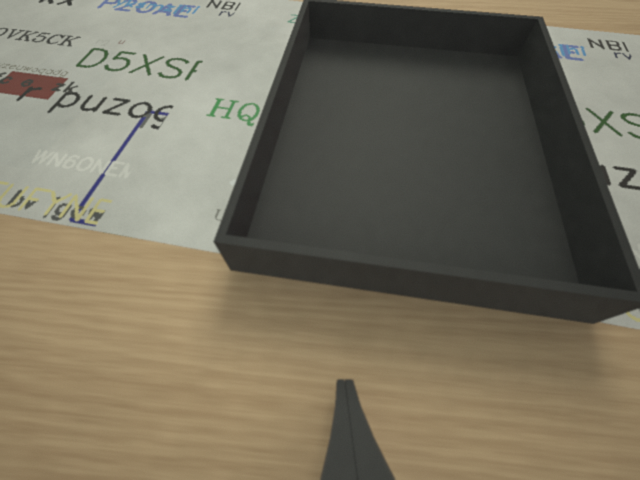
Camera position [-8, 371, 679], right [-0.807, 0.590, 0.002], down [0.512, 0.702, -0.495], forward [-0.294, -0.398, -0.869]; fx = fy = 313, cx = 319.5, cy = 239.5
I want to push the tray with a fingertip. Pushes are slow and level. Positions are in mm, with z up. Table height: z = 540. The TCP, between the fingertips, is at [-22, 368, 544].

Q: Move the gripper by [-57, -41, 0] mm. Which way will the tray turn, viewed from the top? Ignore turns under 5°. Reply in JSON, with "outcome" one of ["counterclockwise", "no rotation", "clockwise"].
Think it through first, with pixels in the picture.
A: The push goes from [344, 386] to [383, 239].
In the picture, it goes mostly up.
The center of mass is at [410, 130]. Projected to the push's height, it's at [409, 134].
The push's line passes through the center of mass.
Pushing up, through the center of mass, slides it with almost no turn.
Answer: {"outcome": "no rotation"}
